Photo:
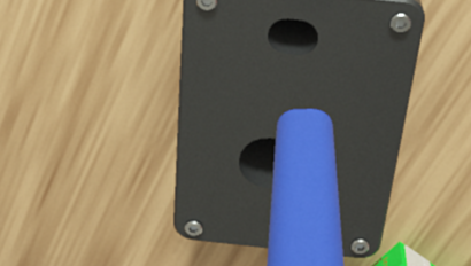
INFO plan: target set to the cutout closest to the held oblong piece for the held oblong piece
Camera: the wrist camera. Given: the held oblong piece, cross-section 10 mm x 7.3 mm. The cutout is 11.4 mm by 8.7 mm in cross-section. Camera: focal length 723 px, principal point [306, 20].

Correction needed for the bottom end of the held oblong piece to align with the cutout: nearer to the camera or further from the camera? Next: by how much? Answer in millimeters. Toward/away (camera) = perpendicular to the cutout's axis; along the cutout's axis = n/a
0.4 mm nearer
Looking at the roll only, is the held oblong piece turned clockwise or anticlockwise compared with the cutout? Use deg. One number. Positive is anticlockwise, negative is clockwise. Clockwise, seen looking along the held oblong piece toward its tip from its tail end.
+6
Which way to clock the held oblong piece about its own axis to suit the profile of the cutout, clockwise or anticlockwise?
Clockwise
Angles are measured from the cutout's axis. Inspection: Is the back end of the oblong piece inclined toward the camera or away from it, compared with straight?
The back end is inclined 5° toward the camera.
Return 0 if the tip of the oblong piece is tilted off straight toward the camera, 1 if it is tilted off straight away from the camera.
1
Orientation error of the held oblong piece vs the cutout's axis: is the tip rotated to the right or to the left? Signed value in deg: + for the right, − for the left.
-2
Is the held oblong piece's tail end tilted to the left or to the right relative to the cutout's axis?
Right
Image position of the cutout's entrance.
[293, 37]
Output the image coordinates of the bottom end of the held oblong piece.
[304, 126]
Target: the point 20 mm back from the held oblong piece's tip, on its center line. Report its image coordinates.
[305, 188]
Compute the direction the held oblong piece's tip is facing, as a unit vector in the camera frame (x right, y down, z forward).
[0.00, -0.34, 0.94]
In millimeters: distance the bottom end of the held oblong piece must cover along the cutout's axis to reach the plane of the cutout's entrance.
35.5 mm
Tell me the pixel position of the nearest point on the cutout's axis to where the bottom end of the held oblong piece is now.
[283, 122]
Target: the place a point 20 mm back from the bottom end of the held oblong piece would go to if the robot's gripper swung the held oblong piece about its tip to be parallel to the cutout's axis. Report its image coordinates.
[300, 197]
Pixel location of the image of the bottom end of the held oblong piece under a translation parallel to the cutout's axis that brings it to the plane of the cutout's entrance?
[310, 40]
